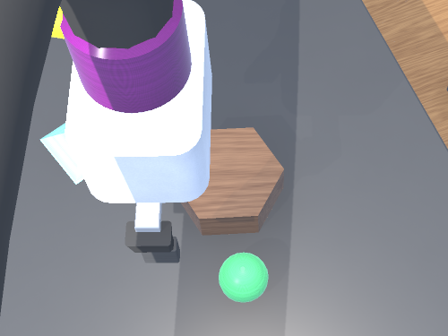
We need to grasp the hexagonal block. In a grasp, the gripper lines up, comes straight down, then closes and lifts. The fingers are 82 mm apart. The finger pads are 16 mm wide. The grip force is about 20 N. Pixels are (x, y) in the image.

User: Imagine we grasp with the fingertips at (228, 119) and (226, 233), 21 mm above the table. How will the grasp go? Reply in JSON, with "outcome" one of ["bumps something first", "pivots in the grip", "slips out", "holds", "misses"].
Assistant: {"outcome": "holds"}
